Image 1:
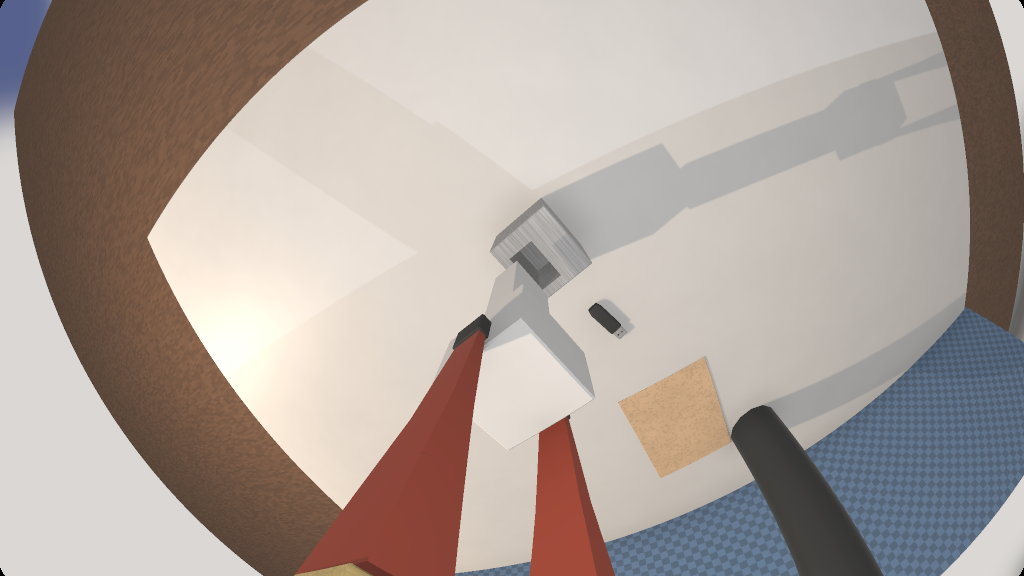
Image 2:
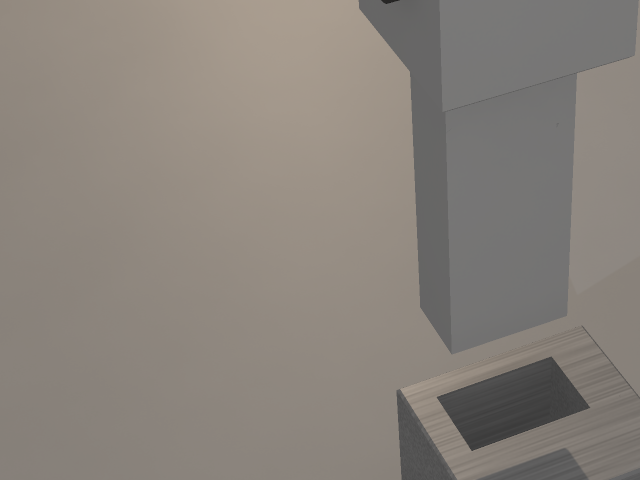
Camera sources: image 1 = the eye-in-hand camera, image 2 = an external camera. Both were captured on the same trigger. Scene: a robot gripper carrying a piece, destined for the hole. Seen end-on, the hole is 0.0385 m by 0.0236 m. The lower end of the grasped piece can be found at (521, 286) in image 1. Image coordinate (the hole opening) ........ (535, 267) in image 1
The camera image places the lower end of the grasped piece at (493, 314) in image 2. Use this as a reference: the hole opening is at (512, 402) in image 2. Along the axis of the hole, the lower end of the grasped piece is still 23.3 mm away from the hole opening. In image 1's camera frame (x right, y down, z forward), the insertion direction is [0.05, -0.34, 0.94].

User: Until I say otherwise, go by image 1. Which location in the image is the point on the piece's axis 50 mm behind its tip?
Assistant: (519, 312)

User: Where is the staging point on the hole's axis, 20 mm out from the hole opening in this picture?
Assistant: (535, 274)

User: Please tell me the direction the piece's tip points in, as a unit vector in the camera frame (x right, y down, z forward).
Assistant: [0.05, -0.34, 0.94]

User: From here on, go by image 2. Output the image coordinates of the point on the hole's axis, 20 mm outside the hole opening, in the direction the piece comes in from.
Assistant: (513, 354)

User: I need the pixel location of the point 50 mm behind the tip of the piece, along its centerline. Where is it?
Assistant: (492, 179)

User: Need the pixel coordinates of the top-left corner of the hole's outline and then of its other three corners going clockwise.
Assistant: (436, 396), (551, 356), (590, 407), (471, 451)

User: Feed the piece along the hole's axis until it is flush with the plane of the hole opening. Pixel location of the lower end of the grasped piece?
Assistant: (493, 370)

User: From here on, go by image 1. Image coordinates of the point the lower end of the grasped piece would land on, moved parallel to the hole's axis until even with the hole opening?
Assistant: (522, 277)

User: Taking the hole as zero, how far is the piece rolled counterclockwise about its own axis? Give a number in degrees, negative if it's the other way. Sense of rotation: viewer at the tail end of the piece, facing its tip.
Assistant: -1

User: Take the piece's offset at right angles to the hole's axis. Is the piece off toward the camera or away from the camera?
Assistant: away from the camera

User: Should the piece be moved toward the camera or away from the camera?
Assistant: toward the camera

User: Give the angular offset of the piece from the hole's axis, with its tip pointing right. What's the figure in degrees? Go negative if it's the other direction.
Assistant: 0
